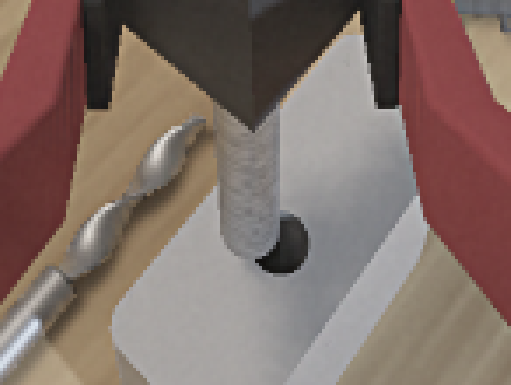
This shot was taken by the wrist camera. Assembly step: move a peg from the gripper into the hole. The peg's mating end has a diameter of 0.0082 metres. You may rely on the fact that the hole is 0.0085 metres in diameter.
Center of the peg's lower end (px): (250, 227)
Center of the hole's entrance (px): (279, 241)
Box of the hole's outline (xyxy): [250, 209, 309, 275]
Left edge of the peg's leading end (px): (221, 224)
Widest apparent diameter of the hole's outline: 66 px
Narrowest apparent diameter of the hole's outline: 59 px
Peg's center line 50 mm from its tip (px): (243, 12)
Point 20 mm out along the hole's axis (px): (285, 183)
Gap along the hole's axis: 6.2 mm
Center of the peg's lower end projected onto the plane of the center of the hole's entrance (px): (249, 244)
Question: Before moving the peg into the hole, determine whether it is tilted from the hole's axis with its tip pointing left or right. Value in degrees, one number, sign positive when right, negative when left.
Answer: +3
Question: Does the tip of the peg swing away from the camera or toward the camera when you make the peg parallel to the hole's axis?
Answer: Away
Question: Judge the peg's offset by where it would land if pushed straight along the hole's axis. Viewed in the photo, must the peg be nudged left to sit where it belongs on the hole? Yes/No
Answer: No
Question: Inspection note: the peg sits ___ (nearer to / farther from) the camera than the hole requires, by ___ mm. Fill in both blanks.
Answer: Nearer to, 0.8 mm
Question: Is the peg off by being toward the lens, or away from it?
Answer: Toward the lens, 0.8 mm.
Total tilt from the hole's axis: 5°
